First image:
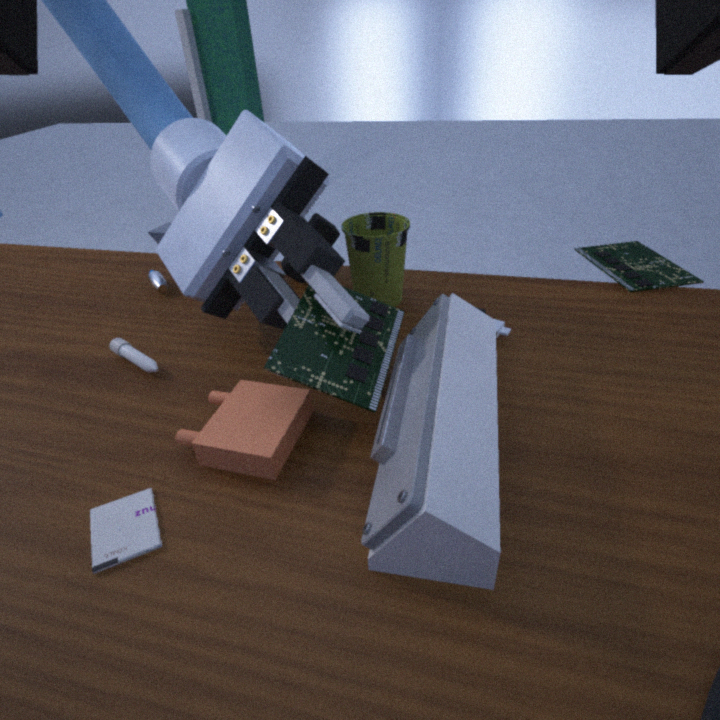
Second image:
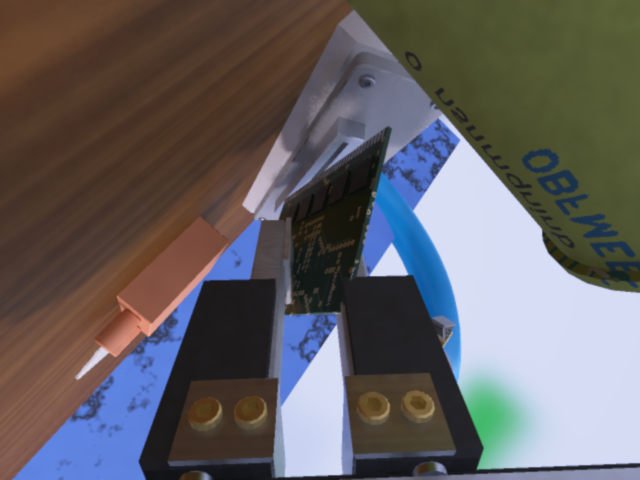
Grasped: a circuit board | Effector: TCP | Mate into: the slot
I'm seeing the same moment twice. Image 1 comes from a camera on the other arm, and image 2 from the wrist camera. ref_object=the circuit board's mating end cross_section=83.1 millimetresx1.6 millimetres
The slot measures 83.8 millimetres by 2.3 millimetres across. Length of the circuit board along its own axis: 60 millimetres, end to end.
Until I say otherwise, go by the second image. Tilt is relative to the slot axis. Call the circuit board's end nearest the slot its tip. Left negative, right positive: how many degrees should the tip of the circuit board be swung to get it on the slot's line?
-10°
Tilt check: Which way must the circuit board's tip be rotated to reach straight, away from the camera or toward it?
The tip must be rotated 3° toward the camera.
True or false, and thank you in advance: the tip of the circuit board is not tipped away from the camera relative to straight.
False
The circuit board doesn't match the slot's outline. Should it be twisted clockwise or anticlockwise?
anticlockwise
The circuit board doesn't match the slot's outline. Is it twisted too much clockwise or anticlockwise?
clockwise
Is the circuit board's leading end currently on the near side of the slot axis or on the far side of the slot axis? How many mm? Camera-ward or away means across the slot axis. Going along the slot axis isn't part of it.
23.9 mm to the near side
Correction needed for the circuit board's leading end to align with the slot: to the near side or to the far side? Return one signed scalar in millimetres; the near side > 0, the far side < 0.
-23.9
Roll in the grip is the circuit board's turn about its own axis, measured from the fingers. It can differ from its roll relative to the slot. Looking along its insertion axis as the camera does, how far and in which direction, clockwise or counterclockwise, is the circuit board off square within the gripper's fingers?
It's 27° clockwise off square in the fingers.
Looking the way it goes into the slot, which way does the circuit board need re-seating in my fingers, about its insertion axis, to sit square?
Counterclockwise
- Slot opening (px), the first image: (391,387)
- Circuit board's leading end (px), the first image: (391,357)
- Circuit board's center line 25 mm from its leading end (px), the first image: (349,340)
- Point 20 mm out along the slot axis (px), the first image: (358,367)
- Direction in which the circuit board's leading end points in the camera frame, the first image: [0.93, 0.37, 0.04]
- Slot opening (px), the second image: (309,184)
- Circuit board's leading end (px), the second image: (326,171)
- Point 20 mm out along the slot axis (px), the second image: (305,225)
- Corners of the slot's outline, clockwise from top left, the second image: (342,143), (347,145), (287,211), (283,211)
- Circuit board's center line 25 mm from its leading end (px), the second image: (310,227)
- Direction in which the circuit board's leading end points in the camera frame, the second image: [0.26, -0.91, 0.33]
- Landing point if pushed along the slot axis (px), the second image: (327,161)
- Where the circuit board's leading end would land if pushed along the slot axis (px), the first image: (397,360)
